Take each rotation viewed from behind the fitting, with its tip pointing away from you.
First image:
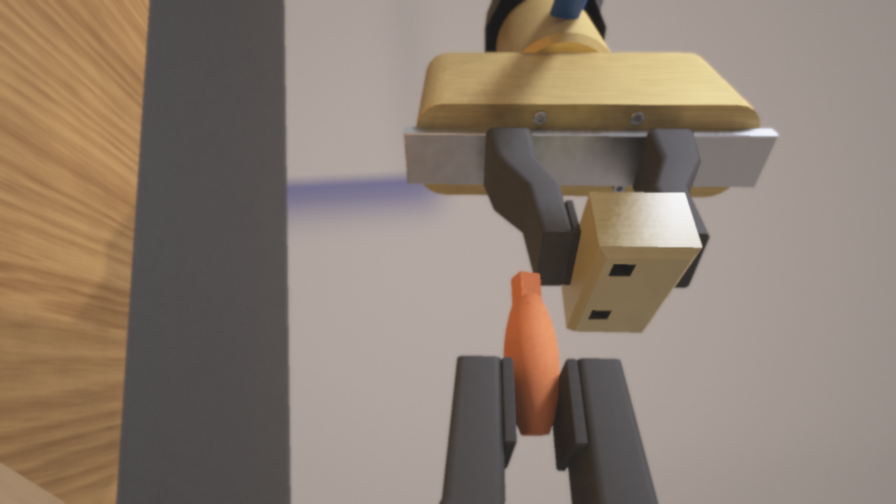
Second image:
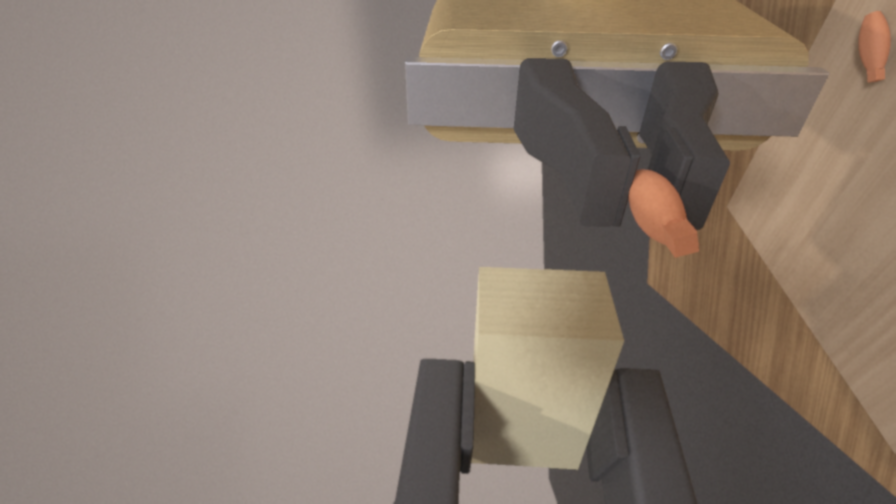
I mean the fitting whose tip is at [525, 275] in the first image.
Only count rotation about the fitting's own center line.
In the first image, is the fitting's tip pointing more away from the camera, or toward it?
Away
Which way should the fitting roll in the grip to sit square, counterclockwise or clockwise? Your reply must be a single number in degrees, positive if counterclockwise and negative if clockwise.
20
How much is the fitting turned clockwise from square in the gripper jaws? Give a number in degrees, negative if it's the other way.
20
